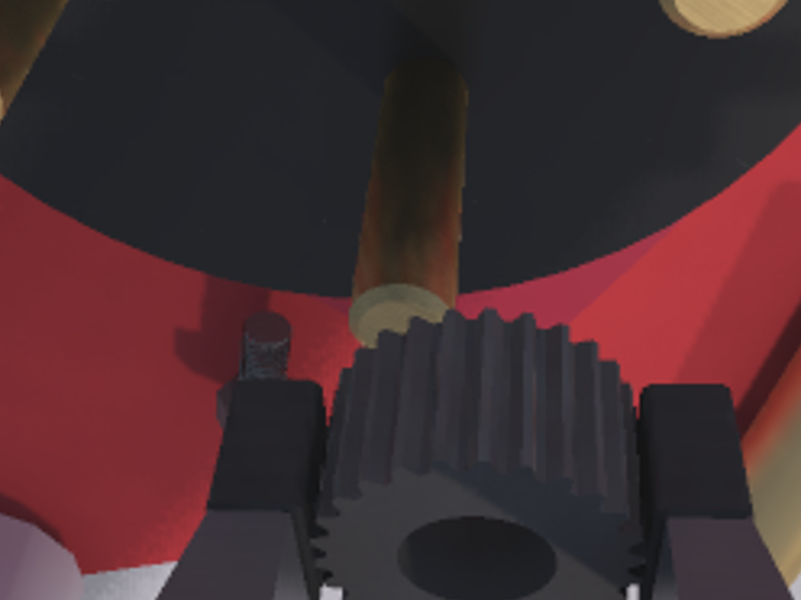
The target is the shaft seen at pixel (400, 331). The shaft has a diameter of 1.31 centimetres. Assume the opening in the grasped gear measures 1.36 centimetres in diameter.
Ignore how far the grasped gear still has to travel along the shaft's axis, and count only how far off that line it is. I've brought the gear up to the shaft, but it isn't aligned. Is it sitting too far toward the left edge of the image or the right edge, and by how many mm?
The right edge, 9 mm
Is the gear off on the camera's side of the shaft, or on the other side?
the camera's side
